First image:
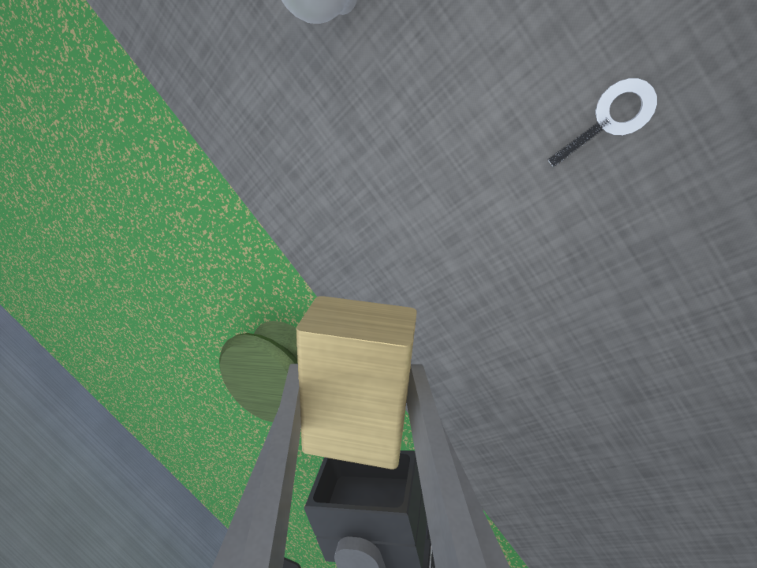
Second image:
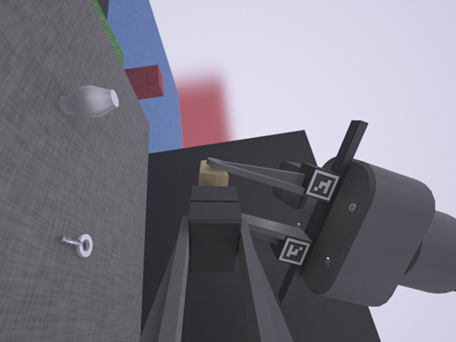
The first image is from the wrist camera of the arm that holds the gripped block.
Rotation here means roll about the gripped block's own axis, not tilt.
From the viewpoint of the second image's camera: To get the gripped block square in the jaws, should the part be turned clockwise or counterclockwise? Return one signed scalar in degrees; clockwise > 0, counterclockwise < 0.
13
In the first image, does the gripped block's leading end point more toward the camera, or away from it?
away
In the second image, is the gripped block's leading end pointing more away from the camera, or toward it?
toward
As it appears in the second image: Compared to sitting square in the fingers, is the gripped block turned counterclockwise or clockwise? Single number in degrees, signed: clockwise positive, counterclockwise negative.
-13
